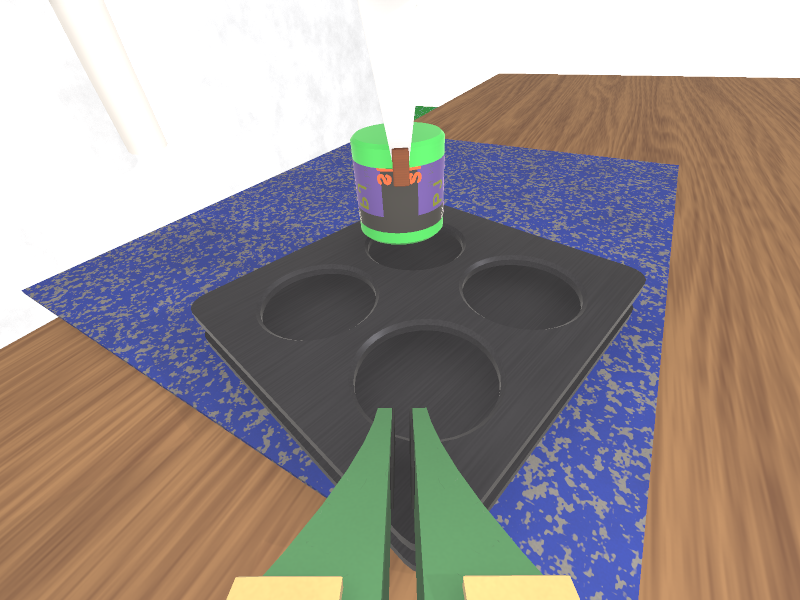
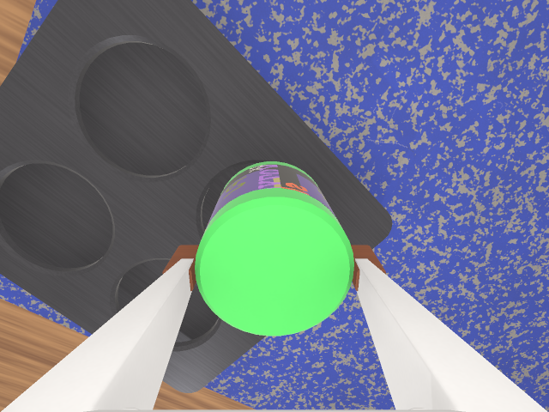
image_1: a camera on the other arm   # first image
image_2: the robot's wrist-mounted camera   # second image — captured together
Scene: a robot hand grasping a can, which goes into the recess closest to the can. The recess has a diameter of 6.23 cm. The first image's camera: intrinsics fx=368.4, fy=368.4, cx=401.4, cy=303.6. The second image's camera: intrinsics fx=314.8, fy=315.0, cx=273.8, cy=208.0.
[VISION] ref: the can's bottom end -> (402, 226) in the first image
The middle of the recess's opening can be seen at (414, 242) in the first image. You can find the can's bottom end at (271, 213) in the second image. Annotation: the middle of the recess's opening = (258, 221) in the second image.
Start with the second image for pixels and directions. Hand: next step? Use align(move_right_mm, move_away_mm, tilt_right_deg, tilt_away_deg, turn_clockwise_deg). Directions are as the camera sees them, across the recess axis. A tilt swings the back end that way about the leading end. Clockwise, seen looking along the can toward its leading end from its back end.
align(-6.6, 8.2, -1, 0, 0)

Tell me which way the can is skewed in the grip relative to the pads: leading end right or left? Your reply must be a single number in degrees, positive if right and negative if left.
-2
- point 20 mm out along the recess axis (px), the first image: (414, 213)
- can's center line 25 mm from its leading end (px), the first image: (400, 188)
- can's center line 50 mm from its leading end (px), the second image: (274, 264)
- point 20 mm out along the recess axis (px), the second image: (257, 237)
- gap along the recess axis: 8.3 mm
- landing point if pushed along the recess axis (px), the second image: (271, 207)
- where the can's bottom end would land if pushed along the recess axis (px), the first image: (402, 237)

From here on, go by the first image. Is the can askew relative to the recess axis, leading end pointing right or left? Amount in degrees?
0 degrees

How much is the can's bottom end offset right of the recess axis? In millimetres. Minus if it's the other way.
-7.9
